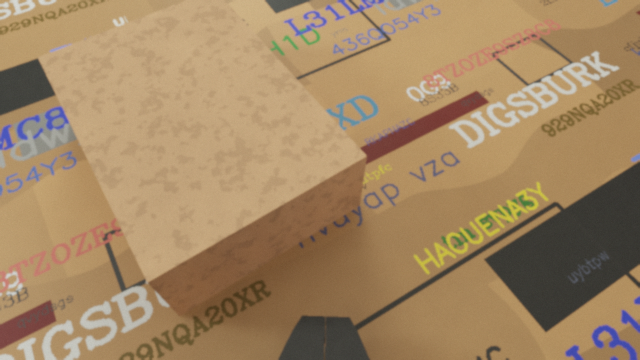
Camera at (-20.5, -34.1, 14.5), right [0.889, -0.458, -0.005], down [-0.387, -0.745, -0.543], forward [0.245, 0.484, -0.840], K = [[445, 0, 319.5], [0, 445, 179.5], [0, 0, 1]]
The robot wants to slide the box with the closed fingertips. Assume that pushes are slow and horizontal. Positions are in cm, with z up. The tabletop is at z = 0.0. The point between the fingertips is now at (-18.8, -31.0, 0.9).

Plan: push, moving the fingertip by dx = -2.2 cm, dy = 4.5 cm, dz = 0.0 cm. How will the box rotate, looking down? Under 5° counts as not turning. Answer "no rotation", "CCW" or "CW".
CW

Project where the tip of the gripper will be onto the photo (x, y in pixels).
(205, 235)

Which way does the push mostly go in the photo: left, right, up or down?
left
